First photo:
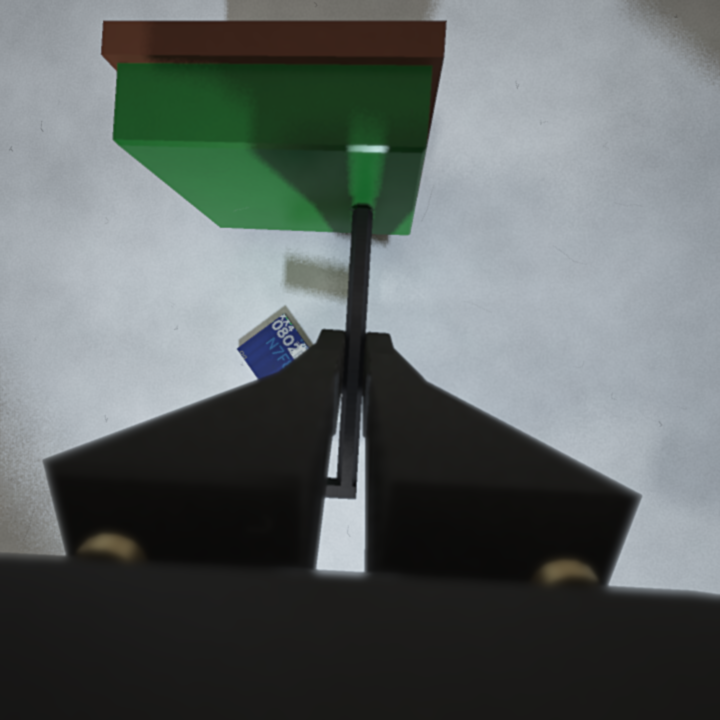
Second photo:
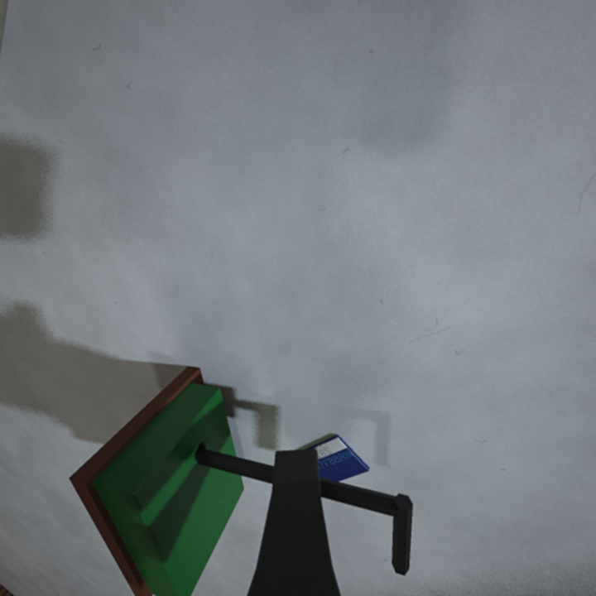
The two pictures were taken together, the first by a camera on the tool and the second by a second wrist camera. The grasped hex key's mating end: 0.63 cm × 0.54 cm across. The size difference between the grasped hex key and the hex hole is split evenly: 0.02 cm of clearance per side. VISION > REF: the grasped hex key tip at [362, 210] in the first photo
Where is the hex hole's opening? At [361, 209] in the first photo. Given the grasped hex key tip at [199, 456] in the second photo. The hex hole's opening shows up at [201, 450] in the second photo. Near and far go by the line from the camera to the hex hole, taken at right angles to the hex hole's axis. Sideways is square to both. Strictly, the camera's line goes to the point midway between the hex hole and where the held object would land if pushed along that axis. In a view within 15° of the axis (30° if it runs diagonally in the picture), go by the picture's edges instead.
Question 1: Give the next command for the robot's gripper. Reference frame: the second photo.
Turn the grasped hex key 5.0° anticlockwise, as seen from its tail end. Move the grasped hex key 2 mm toward the top of the picture and 2 mm away from the viewer. Then guide it straight in.
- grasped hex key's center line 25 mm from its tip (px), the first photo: [357, 293]
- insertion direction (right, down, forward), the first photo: [0.07, -1.00, 0.00]
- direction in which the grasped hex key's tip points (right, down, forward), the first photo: [0.06, -1.00, 0.01]
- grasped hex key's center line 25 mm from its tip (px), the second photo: [250, 469]
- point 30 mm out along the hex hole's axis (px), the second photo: [262, 465]
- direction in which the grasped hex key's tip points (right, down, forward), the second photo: [-0.94, -0.04, 0.34]
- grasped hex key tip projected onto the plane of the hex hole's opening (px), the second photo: [196, 455]
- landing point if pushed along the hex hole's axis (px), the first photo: [363, 205]
